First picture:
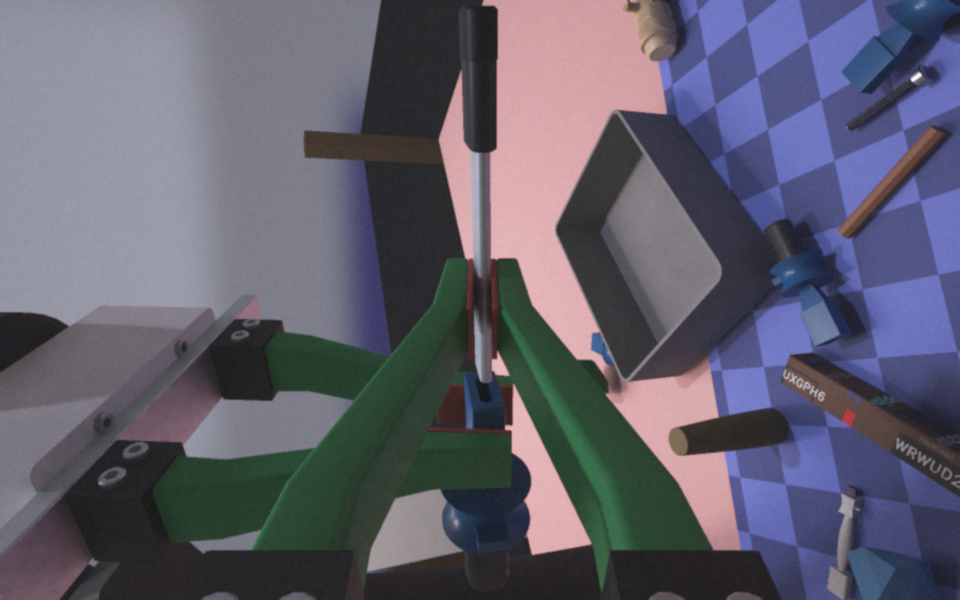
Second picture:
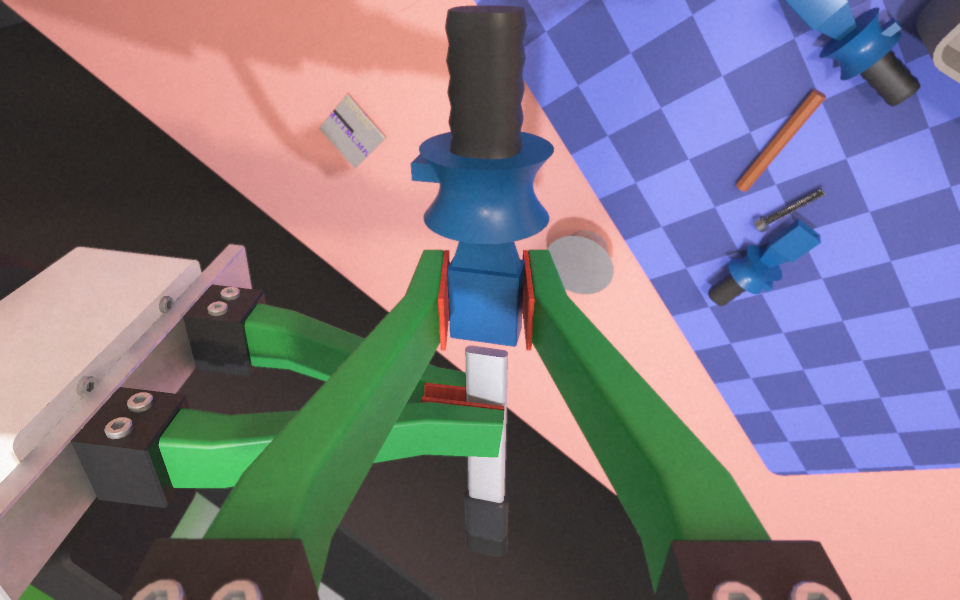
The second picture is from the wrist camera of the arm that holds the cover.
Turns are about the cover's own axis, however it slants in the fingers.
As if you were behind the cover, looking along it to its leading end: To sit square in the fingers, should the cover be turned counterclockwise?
yes

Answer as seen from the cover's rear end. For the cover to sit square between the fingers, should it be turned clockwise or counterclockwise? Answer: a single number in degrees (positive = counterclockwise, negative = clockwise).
+13

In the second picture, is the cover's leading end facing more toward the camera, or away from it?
away

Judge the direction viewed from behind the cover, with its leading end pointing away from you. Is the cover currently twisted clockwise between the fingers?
yes

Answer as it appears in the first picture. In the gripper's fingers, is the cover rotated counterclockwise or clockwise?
counterclockwise
